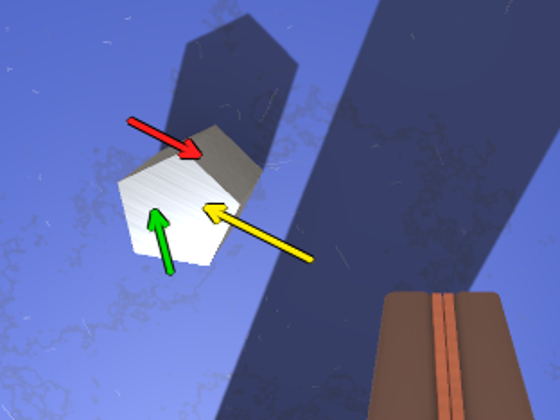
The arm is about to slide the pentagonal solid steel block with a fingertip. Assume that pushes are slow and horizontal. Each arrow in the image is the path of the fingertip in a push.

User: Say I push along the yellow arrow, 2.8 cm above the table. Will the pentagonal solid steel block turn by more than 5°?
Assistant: No.
